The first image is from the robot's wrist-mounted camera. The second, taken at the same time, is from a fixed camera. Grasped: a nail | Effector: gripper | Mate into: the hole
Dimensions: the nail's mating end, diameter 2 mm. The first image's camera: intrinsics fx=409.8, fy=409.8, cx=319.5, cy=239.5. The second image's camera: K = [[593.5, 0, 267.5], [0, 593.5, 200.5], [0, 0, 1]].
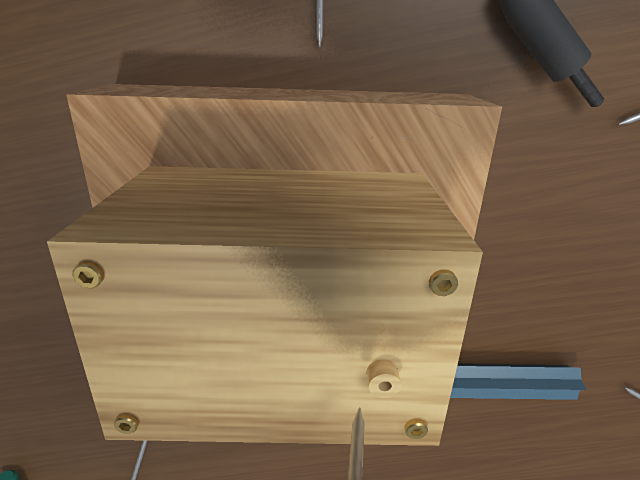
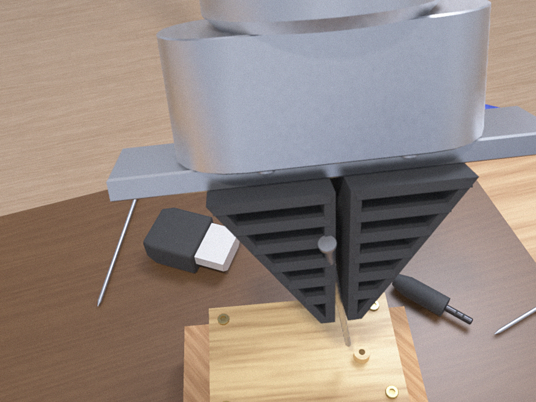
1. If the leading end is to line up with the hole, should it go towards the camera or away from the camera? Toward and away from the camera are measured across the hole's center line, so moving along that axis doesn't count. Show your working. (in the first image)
The first image: leading end at (359,407), hole at (385,386)
The second image: leading end at (348,346), hole at (361,351)
Let g be the gap along the axis, d the offset away from the first image's camera, and s the offset to the right in the first image
s ≈ -4.8 mm
In the first image it looks 2.7 mm out along the axis: 0.72 g + 0.69 d + 0.03 s = 2.7
In the second image it looks 0.9 mm out along the axis: 0.44 g - 0.79 d + 0.44 s = 0.9
Solving: g = 5.0 mm, d = -1.1 mm
Answer: away

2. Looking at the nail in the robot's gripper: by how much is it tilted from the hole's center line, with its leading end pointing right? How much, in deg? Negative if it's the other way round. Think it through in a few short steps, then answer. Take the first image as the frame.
Leading end at (359,407)
10 mm back along its center line: (355,468)
If it were straight, that would be at (365,464)
The difference has a component of 10.9 px left
At about 6.98 px/mm, that's 10.9 / 6.98 = 1.6 mm
Its rear end leans asin(1.6 / 10) = 9° that way, so its leading end points right
Answer: 9
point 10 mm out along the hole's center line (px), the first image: (394,435)
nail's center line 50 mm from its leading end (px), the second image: (336,286)
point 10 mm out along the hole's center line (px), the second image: (364,338)
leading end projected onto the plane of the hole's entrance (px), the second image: (348,352)
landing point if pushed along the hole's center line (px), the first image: (357,385)
